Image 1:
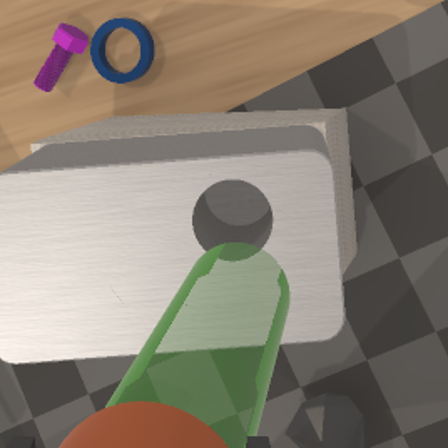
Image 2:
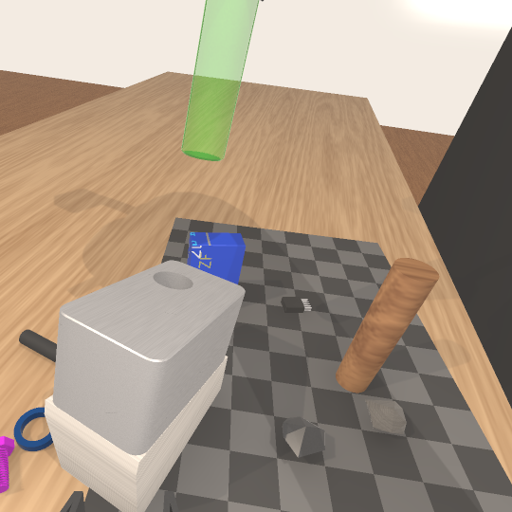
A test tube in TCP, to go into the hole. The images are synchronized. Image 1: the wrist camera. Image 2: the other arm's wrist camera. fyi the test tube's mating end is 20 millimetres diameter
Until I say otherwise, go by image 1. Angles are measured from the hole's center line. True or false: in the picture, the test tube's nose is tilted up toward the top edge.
True
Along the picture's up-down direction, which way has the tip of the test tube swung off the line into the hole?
Upward
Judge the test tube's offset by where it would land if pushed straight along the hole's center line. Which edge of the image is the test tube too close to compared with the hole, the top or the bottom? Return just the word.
top
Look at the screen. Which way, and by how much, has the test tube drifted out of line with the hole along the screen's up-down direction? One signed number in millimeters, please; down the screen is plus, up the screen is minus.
-1.7 mm
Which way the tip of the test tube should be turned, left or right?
It should be turned to the left.
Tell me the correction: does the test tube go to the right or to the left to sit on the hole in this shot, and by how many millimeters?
To the left, 4.7 millimeters
